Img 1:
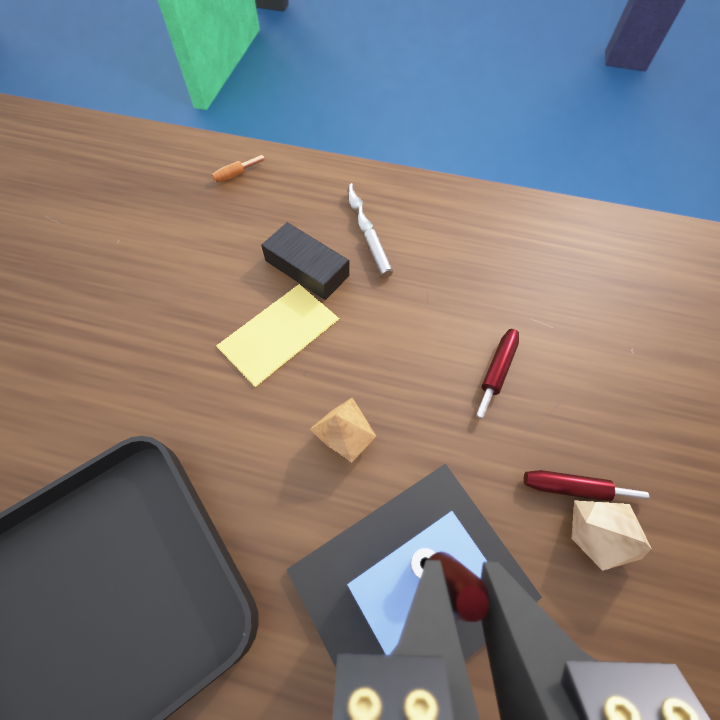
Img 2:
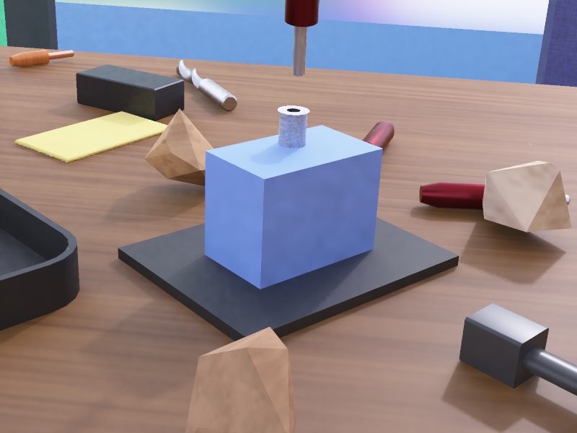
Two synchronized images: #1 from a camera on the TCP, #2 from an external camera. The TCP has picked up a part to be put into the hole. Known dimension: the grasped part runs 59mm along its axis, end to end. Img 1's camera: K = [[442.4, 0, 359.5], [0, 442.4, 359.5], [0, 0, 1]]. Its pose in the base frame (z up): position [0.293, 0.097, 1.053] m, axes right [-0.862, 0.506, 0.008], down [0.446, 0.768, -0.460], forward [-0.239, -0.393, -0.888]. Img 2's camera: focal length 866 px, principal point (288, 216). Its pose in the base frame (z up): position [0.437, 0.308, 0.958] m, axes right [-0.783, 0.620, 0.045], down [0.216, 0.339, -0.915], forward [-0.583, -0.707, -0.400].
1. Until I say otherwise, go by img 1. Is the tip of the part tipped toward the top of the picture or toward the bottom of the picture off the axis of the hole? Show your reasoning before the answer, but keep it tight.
Tip at (433, 560)
50 mm back along its center line: (464, 594)
If it were straight, that would be at (467, 548)
The difference has a component of 46.1 px toward the bottom of the picture
At about 4.81 px/mm, that's 46.1 / 4.81 = 9.6 mm
Its back end leans asin(9.6 / 50) = 11° that way, so its tip points toward the top of the picture
Final answer: up

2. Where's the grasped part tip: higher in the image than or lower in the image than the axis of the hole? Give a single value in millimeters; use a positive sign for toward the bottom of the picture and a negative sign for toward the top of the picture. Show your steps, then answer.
Tip at (433, 560), hole at (426, 563)
Gap along the axis ≈ 11.5 mm
Pushed straight in, it lands at (428, 562)
Its miss has a component of 1.1 px toward the top of the picture
Scale that way ≈ 3.07 px/mm
Offset = 1.1 / 3.07 = 0.4 mm
Final answer: -0.4

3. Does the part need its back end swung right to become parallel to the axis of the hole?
yes
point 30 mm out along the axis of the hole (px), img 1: (440, 558)
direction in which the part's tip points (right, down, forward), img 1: [0.02, 0.28, 0.96]
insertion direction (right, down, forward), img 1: [-0.01, 0.46, 0.89]
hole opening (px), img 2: (293, 110)
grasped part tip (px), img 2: (298, 74)
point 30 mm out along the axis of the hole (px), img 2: (298, 15)
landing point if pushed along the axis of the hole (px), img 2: (296, 110)
